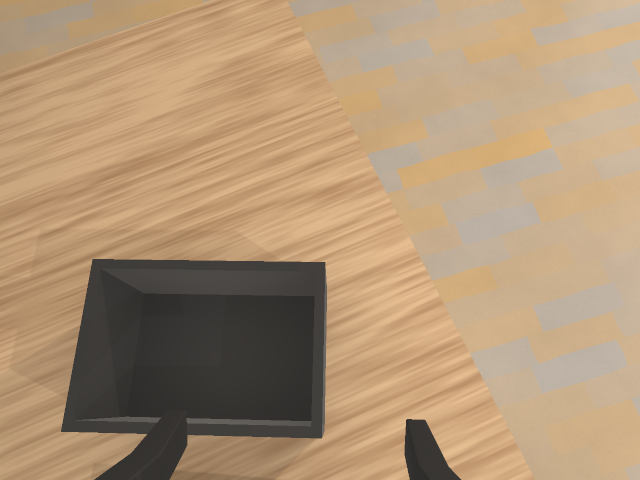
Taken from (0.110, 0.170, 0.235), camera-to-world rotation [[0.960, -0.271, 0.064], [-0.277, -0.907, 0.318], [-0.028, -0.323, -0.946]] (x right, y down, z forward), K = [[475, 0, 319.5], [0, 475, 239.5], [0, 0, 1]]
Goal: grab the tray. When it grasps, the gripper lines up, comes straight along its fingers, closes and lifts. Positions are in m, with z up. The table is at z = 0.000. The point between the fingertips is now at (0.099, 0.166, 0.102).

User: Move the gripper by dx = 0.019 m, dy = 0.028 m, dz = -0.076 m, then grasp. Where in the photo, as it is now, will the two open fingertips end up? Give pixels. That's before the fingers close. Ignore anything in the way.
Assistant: (269, 340) and (401, 344)

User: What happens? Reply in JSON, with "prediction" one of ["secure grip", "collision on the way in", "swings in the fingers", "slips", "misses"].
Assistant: {"prediction": "secure grip"}

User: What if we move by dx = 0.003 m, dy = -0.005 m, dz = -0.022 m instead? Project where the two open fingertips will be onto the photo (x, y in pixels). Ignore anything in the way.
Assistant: (219, 437) and (408, 445)
